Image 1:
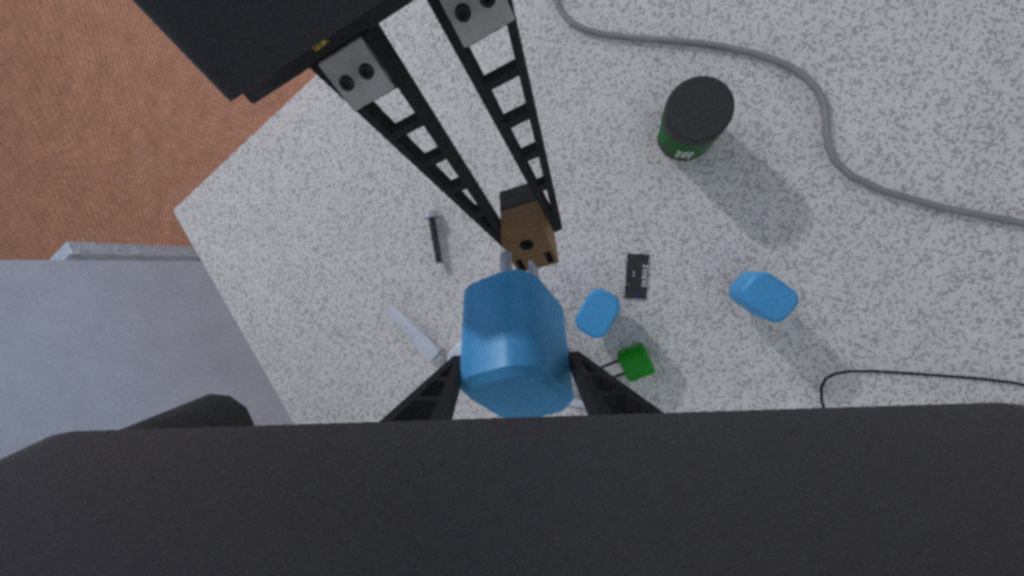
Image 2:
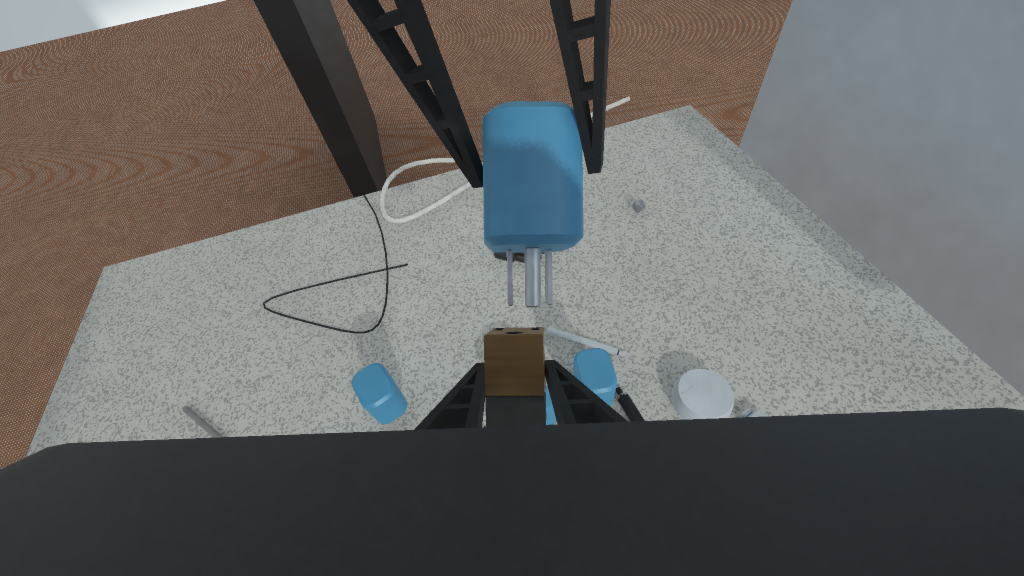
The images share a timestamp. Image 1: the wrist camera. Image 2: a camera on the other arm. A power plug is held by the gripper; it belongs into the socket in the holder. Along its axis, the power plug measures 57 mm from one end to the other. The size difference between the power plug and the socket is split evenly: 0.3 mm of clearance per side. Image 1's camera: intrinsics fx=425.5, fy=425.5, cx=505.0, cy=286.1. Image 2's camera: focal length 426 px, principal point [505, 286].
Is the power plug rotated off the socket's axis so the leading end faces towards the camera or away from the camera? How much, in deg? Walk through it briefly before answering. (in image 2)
Leading end at [531, 305]
50 mm back along its center line: [529, 146]
If it were straight, that would be at [527, 146]
The difference has a component of 0.1 px towards the camera
At about 1.03 px/mm, that's 0.1 / 1.03 = 0.1 mm
Its tail end leans asin(0.1 / 50) = 0° that way
So: 0°
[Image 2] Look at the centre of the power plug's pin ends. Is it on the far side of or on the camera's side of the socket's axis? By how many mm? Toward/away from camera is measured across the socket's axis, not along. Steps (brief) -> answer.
Image 2: leading end at [531, 305], socket at [515, 330]
Image 1: leading end at [513, 262], socket at [531, 254]
Let g be the gap along the axis, d the offset away from image 2's camera, and s the offset to the right in image 2
s ≈ 5.2 mm
In image 2 it looks 7.6 mm out along the axis: 0.99 g + 0.11 d = 7.6
In image 1 it looks 2.6 mm out along the axis: 0.75 g + 0.63 d + 0.21 s = 2.6
Solving: g = 8.5 mm, d = -7.8 mm
So: Camera's side, 7.8 mm
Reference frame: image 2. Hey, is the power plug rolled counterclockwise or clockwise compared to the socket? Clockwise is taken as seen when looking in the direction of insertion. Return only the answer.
Counterclockwise
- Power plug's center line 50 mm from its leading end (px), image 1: [518, 379]
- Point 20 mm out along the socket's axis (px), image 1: [534, 292]
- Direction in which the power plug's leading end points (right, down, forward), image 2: [0.01, 1.00, 0.01]
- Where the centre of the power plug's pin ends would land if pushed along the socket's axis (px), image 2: [531, 333]
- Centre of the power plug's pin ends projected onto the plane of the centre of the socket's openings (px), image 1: [512, 246]
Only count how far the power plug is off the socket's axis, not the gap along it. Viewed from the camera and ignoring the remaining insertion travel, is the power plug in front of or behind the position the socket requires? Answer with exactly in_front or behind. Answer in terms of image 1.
in_front
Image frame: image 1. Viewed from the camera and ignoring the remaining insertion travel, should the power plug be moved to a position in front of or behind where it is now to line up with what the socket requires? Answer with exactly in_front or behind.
behind
